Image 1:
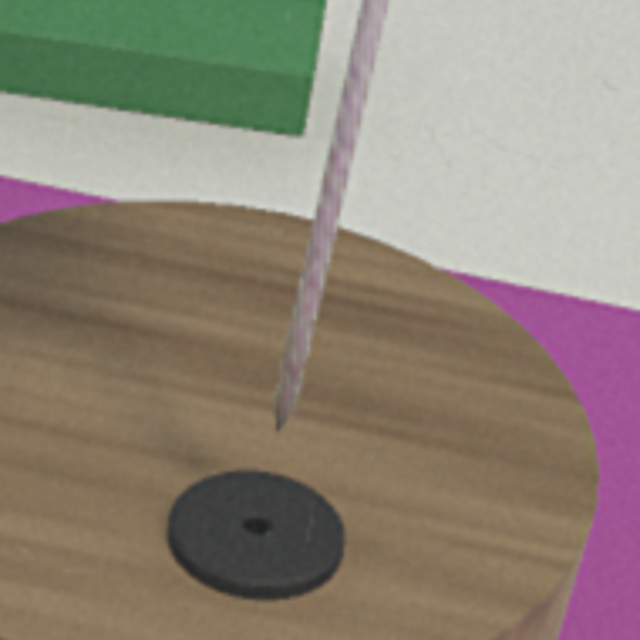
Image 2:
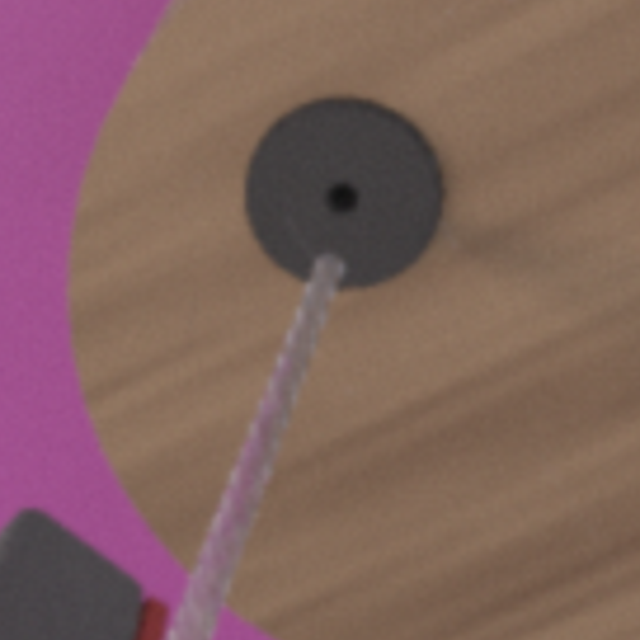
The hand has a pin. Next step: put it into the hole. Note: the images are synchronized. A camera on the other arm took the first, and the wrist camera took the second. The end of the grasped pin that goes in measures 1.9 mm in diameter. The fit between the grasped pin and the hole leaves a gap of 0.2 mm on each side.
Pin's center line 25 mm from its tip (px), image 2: (280, 396)
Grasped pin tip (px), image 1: (278, 430)
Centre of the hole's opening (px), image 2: (343, 199)
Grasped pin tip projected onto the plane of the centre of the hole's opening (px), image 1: (263, 520)
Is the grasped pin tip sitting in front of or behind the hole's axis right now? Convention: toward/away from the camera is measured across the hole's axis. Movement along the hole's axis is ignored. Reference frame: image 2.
Behind
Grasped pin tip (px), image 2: (334, 253)
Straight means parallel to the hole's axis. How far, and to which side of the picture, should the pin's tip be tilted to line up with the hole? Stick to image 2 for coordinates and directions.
4° to the left
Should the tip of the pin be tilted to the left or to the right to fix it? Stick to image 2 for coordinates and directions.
The tip should be tilted to the left.
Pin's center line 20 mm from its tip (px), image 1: (323, 230)
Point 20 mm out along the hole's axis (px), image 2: (325, 300)
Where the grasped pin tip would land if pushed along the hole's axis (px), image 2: (342, 208)
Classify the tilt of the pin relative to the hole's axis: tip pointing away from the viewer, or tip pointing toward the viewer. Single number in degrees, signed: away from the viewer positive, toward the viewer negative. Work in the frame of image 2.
1
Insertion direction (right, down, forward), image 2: [0.00, -0.28, 0.96]
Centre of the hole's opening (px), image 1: (257, 523)
